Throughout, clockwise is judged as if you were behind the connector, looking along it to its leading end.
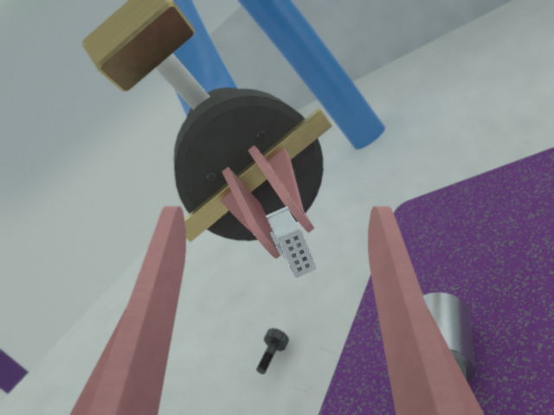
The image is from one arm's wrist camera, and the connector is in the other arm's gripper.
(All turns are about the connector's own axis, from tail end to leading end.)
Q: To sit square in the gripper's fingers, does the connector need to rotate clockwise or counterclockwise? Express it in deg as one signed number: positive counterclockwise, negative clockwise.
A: -17
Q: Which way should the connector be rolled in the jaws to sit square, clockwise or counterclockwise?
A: Clockwise
